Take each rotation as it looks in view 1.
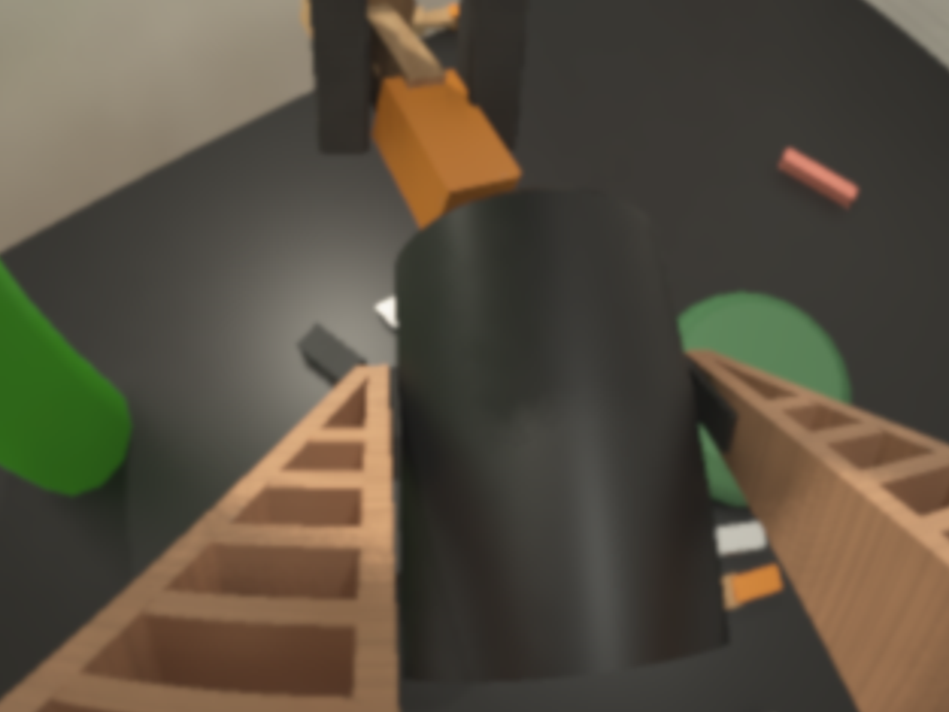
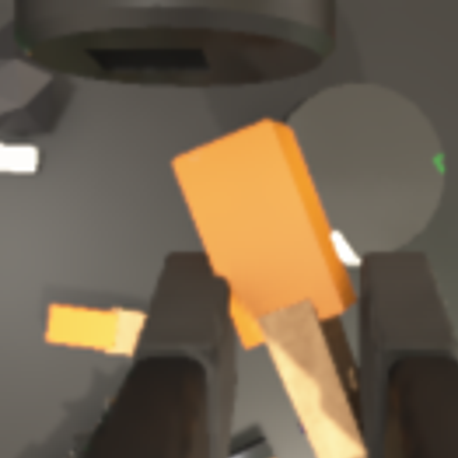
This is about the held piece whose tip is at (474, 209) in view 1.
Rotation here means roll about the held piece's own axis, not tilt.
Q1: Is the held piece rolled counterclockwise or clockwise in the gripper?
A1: Clockwise

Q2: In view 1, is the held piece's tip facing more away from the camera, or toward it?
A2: Toward
